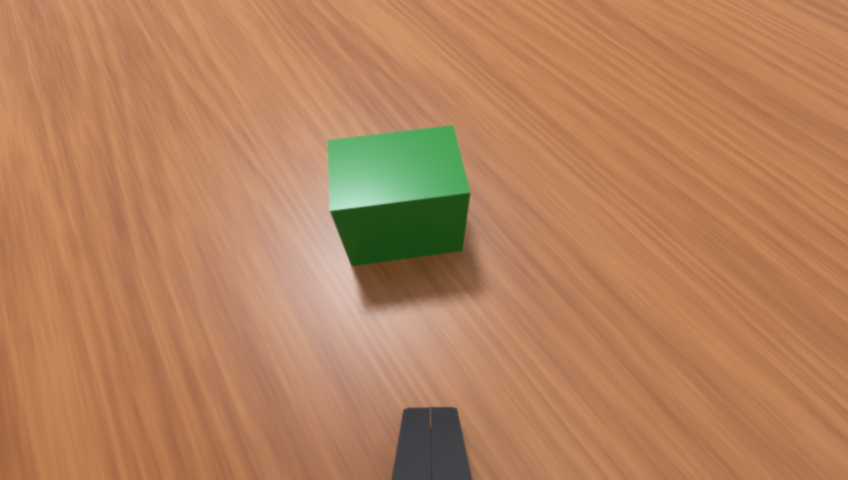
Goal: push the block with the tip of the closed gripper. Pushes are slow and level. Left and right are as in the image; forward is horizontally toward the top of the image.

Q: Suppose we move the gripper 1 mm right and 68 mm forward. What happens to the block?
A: It slides, and turns counterclockwise by about 35° (seen from above).
